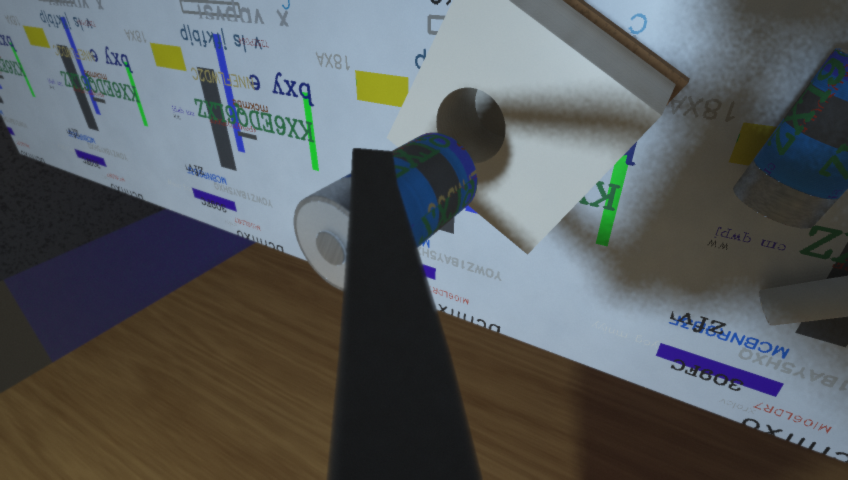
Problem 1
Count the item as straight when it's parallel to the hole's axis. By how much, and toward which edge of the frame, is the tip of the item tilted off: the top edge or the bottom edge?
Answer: 2° toward the top edge
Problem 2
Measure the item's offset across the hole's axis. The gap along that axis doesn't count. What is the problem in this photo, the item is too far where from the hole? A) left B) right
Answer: B
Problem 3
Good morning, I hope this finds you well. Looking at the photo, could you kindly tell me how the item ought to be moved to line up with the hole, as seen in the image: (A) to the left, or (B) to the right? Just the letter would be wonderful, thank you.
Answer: A
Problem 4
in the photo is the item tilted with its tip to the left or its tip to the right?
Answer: right
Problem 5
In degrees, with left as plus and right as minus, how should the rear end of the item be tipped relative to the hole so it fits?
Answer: -4°
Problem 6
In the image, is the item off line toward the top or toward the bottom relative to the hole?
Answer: Toward the bottom
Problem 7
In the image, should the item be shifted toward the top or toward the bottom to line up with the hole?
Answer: Toward the top
